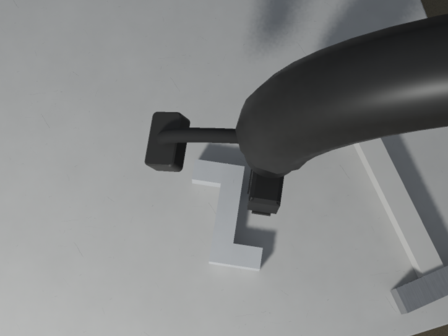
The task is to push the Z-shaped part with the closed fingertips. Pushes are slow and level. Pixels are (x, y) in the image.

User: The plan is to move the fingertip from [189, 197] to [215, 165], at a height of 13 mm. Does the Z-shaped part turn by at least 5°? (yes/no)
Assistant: yes
